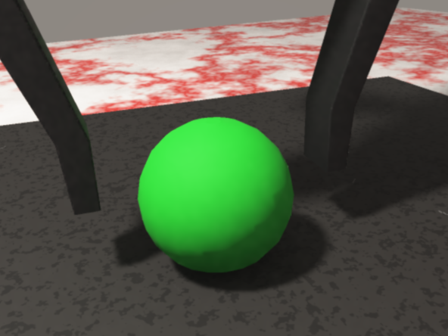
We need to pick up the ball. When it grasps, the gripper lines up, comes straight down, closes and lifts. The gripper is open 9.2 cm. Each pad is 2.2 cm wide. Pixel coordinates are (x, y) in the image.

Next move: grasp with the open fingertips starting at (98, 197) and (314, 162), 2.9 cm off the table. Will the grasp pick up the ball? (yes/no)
yes
